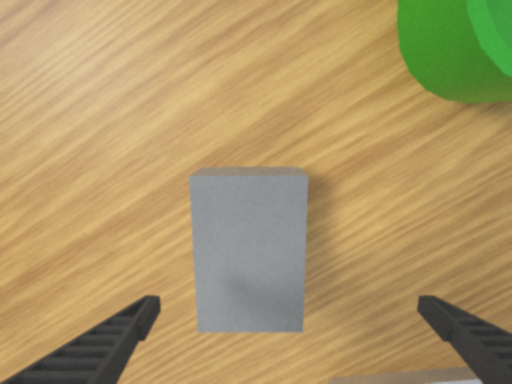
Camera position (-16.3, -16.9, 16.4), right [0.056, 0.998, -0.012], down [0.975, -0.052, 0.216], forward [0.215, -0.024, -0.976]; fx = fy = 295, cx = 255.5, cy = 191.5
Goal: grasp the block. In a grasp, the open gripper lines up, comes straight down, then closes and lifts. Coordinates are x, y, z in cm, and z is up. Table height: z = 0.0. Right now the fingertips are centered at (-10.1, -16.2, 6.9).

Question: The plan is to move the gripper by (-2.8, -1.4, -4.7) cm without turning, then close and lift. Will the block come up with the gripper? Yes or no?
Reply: Yes

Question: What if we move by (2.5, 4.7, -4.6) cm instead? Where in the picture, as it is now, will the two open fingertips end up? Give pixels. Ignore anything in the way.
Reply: (282, 290) and (458, 290)

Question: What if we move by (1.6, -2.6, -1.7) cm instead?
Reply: (118, 316) and (332, 316)

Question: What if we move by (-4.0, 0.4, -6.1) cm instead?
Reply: (197, 169) and (369, 168)
